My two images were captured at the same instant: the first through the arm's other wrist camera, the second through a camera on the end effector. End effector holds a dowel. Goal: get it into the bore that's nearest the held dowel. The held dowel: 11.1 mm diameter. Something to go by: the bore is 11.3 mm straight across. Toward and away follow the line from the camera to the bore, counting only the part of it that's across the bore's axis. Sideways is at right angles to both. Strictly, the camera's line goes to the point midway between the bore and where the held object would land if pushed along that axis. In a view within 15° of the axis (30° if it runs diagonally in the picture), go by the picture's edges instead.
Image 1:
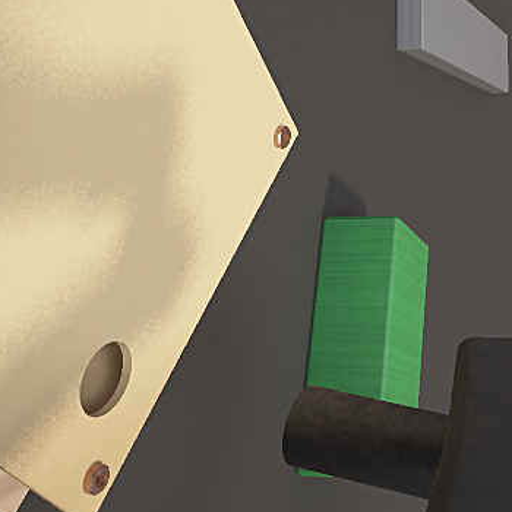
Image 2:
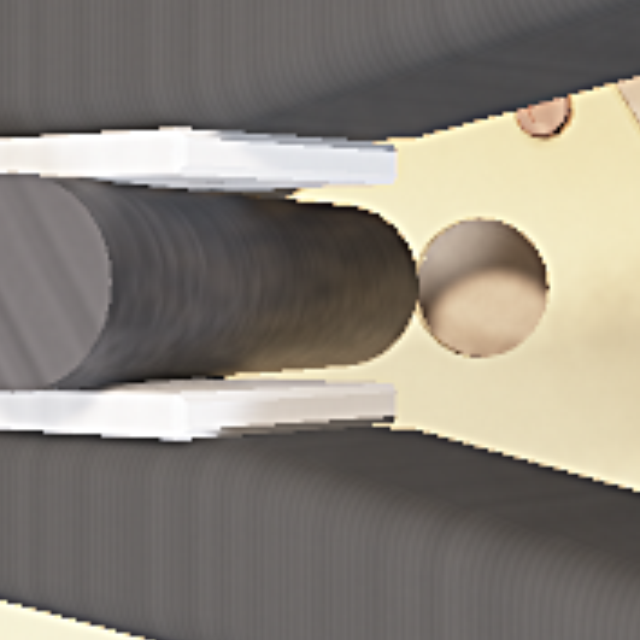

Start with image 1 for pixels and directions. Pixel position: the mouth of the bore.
x=106, y=378
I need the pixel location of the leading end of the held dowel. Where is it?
x=302, y=425
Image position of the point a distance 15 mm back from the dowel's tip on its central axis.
x=399, y=447
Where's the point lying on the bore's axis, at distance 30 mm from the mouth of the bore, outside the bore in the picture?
x=282, y=420
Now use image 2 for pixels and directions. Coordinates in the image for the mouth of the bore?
x=478, y=287
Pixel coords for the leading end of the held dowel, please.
x=340, y=285
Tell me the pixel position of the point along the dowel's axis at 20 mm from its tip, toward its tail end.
x=229, y=284
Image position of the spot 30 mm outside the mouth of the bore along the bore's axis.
x=355, y=285
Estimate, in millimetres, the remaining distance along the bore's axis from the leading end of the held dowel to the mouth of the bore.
33 mm
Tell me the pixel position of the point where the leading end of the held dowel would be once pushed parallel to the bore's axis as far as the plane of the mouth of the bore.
x=479, y=287
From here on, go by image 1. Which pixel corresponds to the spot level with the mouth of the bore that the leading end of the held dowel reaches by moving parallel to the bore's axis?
x=106, y=379
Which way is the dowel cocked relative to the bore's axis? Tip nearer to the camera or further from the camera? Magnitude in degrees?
0°
